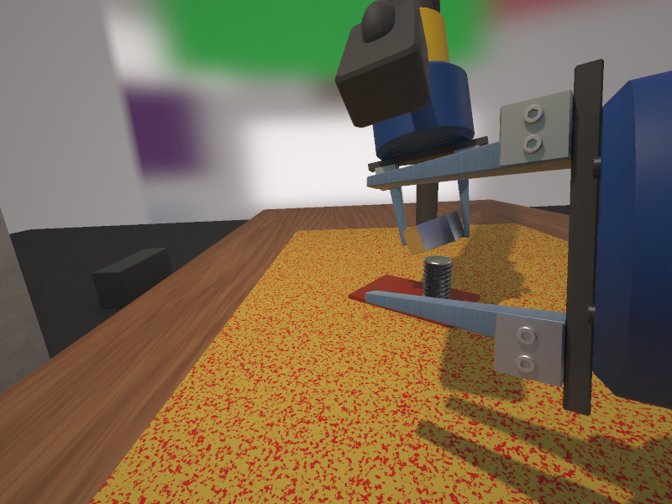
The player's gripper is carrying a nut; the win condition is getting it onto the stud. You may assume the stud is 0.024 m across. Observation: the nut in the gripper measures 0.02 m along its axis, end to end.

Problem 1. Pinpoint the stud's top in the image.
(437, 259)

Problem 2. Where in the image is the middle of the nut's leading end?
(437, 245)

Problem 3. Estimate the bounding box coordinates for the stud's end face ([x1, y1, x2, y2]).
[424, 255, 451, 263]

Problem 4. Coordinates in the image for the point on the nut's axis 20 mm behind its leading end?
(429, 222)

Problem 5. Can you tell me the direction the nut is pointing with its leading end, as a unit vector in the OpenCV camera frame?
[0.34, 0.94, -0.03]

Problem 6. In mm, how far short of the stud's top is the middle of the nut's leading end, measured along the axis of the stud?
15.8 mm

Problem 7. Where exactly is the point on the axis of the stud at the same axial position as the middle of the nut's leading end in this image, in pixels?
(438, 241)

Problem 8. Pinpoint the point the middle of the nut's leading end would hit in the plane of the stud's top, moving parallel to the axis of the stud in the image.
(437, 264)

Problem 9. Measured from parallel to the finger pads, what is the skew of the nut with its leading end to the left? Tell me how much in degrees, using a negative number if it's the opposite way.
-12

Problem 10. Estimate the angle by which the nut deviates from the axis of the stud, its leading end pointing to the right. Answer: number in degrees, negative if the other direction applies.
22

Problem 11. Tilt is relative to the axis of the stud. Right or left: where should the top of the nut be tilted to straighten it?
right

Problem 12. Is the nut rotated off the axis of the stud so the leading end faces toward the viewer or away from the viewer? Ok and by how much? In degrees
Toward, 11°

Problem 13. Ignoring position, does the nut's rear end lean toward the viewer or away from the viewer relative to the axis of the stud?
Away

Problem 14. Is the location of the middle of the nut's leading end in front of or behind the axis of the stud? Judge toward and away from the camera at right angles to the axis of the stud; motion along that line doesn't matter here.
In front
